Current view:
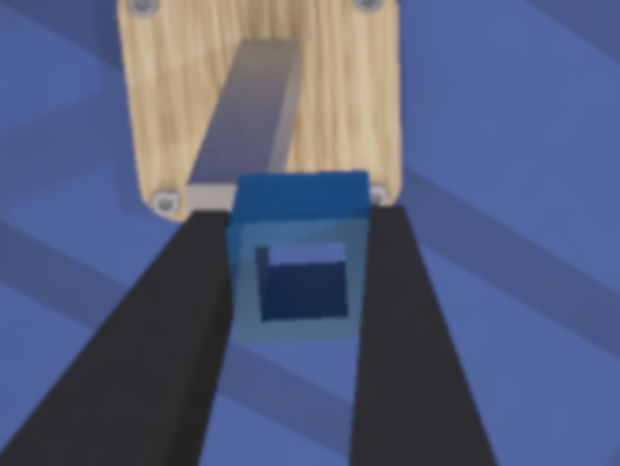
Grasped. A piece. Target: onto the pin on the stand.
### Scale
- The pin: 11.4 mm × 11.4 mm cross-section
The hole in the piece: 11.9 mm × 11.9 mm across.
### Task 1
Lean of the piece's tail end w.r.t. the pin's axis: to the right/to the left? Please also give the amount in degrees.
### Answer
right, 1°
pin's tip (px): [227, 219]
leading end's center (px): [307, 228]
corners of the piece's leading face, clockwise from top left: [237, 173], [369, 168], [374, 279], [248, 285]
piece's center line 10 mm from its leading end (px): [304, 264]
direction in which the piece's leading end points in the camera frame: [-0.08, -0.37, 0.93]
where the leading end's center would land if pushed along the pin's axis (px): [308, 223]
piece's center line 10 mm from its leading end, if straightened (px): [302, 264]
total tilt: 1°
